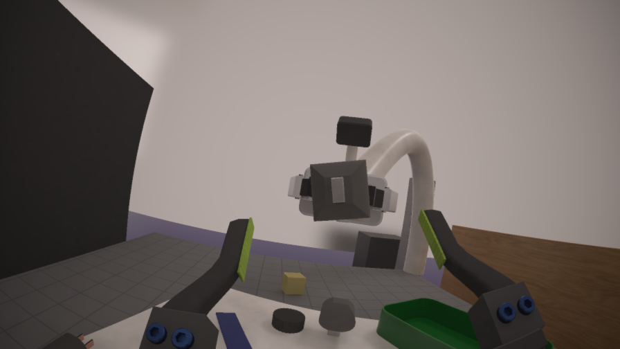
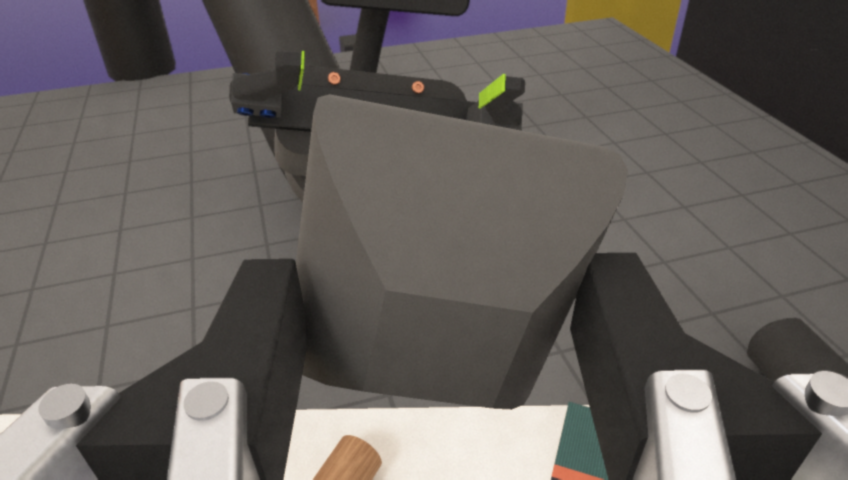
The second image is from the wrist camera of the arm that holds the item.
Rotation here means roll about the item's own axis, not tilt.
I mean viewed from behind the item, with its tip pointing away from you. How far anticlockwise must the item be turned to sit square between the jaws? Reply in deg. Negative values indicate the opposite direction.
13
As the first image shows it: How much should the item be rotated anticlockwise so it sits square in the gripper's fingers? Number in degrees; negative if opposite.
-13
